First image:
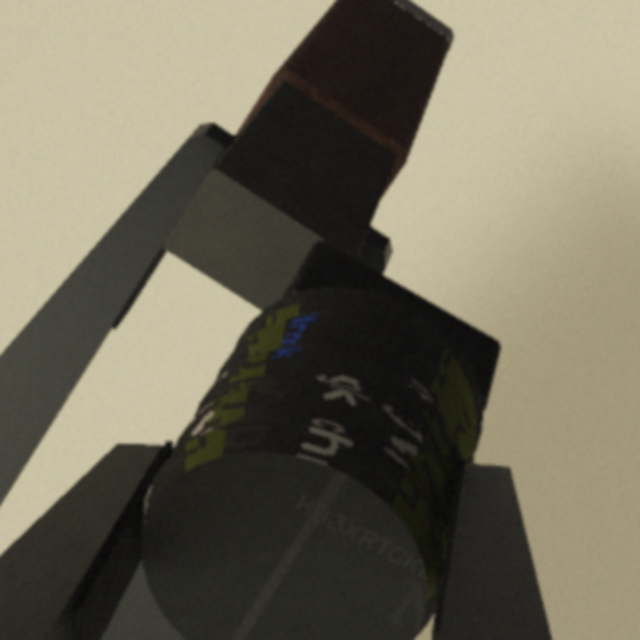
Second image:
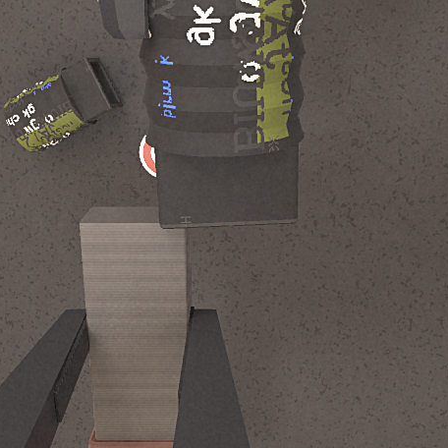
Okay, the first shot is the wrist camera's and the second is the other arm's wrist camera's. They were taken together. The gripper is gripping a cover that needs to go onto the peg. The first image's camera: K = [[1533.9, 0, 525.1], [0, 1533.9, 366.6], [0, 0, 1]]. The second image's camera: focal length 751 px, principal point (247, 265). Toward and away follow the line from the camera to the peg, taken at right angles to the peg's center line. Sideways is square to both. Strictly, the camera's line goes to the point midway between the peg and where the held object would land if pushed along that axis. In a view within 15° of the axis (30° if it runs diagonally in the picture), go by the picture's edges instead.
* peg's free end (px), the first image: (259, 254)
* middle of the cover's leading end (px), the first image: (378, 346)
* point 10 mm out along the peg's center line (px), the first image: (242, 282)
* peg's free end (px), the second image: (136, 214)
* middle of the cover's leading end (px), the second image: (227, 210)
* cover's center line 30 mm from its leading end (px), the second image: (222, 53)
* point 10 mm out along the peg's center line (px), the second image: (134, 164)
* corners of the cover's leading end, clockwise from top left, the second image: (162, 198), (287, 193), (298, 223), (159, 229)
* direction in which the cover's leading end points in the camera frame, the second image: [0.02, 0.91, 0.41]
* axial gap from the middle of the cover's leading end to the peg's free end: 1 mm
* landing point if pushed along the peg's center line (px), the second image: (227, 216)
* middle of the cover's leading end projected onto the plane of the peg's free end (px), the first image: (379, 342)

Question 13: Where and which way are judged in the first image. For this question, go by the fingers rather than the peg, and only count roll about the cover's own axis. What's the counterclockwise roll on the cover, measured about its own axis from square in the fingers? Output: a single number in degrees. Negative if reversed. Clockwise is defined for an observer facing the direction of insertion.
-28

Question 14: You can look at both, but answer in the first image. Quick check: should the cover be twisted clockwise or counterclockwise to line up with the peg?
clockwise

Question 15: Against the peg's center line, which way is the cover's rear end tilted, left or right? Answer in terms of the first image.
left

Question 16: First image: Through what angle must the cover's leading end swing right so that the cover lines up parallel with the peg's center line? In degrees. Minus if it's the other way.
-2

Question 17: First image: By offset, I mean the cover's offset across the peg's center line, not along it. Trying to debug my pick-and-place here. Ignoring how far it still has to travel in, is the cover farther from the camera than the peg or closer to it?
Farther

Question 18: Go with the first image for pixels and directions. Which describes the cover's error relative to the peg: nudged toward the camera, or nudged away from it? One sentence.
It's nudged away from the camera.

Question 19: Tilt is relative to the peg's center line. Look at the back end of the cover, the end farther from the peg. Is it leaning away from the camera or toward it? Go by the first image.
Away

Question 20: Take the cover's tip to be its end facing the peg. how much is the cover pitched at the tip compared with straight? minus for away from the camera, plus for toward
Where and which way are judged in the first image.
+5°

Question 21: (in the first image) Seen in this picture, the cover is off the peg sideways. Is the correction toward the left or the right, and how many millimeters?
Toward the left, 18 mm

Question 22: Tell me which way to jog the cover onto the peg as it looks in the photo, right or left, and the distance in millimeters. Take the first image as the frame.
Left, 18 millimeters

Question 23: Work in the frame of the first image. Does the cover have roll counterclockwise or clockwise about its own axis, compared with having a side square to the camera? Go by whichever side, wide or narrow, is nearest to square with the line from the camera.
clockwise
